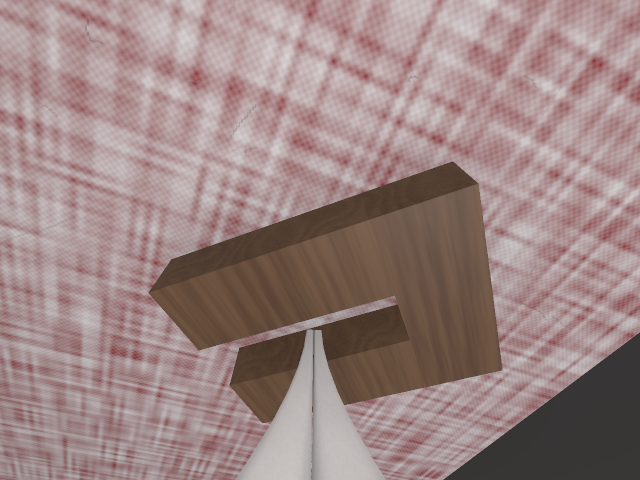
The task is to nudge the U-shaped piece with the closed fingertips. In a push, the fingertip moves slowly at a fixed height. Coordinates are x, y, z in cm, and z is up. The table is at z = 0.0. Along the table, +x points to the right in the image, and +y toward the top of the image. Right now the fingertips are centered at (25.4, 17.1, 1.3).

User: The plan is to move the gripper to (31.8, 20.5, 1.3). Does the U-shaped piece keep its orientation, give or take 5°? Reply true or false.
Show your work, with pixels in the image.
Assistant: The push goes from (313, 336) to (523, 259).
In the image, it goes mostly right.
The center of mass is at (349, 313). Projected to the push's height, it's at (350, 322).
The push's line passes through the center of mass.
Pushing right, through the center of mass, slides it with almost no turn.
Answer: true
